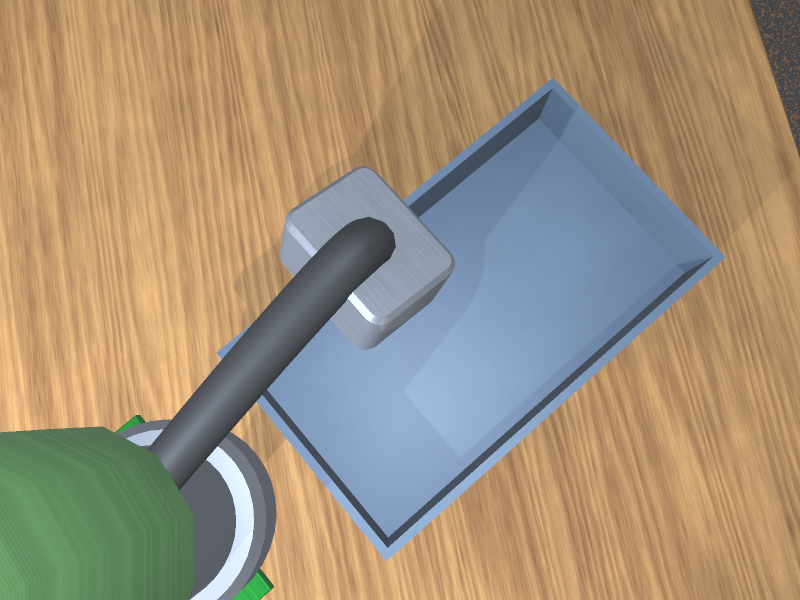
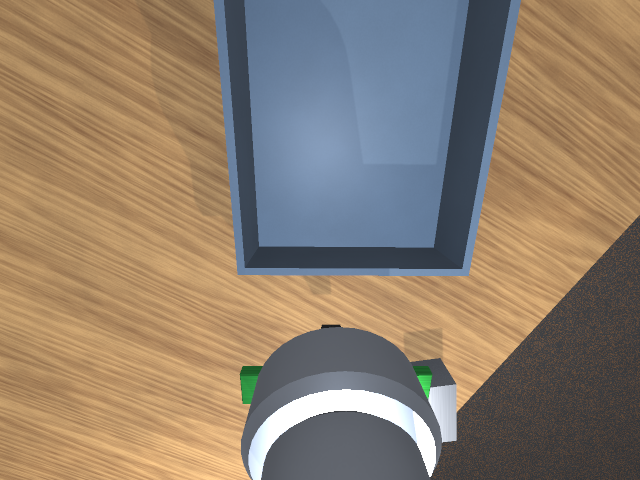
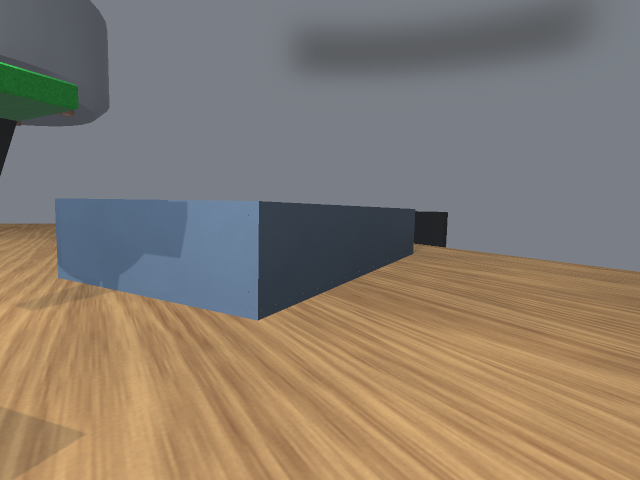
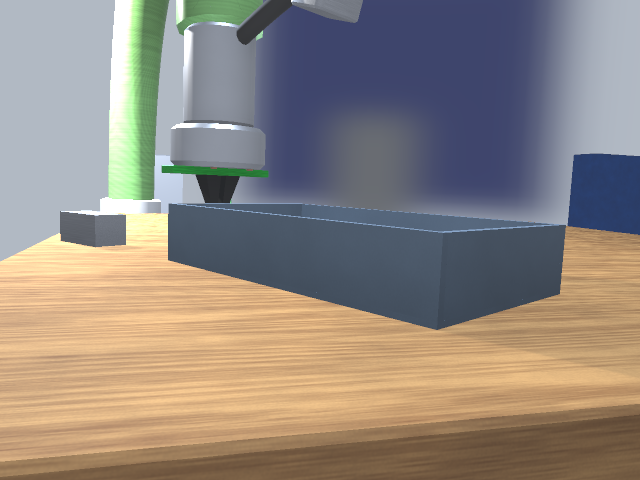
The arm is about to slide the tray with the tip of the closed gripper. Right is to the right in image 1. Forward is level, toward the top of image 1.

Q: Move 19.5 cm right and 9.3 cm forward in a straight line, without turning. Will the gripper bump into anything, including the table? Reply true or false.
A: true
